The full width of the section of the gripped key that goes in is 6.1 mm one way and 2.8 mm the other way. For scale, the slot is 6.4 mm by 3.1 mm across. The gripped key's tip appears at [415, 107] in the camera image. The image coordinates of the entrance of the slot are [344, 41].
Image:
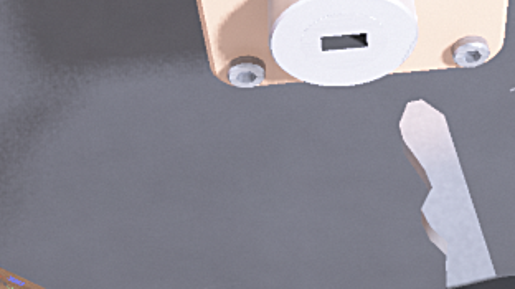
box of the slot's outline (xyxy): [320, 32, 367, 51]
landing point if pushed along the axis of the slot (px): [404, 37]
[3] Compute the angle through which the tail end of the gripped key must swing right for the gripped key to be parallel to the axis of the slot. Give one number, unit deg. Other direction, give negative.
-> -7
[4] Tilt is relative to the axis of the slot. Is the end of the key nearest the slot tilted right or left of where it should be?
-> left
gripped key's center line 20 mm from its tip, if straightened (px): [437, 259]
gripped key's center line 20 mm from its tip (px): [457, 251]
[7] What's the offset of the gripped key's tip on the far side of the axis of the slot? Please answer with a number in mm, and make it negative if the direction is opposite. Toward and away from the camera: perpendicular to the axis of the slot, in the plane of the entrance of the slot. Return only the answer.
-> 0.6
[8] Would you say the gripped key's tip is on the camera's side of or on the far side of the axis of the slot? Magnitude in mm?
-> far side, 0.6 mm
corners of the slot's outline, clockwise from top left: [320, 36], [367, 32], [367, 46], [321, 51]
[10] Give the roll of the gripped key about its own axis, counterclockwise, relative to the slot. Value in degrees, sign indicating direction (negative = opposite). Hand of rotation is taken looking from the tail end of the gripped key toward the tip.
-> 0
